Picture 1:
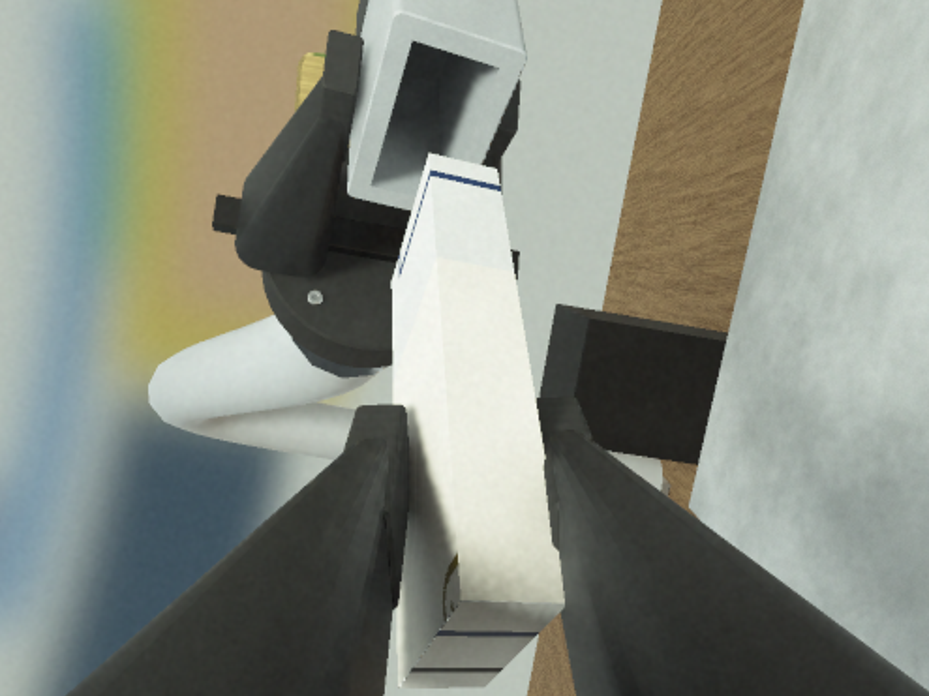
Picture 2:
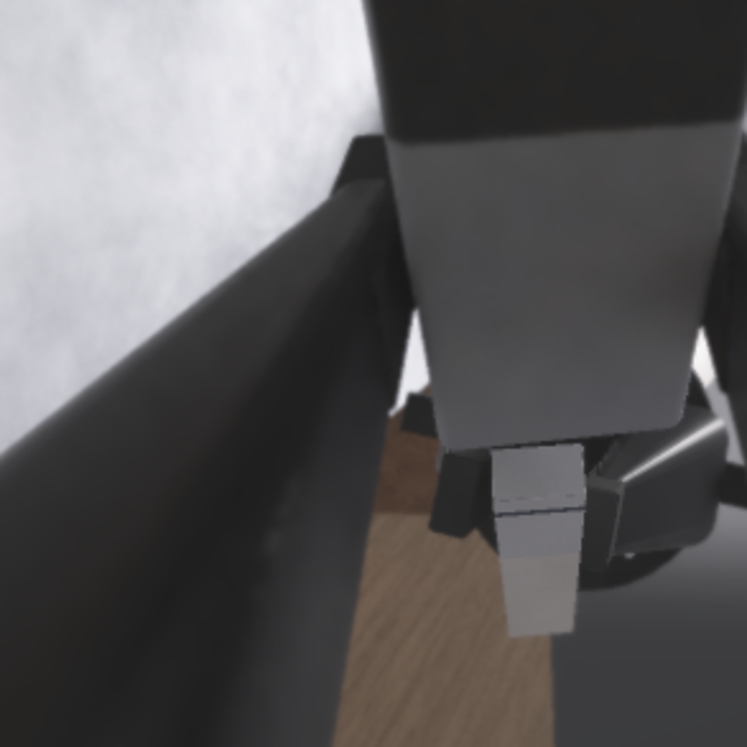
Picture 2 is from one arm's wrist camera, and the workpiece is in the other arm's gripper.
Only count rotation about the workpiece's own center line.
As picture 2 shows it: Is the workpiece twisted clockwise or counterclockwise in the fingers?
Counterclockwise
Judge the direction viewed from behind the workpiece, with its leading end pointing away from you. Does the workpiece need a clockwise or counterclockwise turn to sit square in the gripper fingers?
Counterclockwise
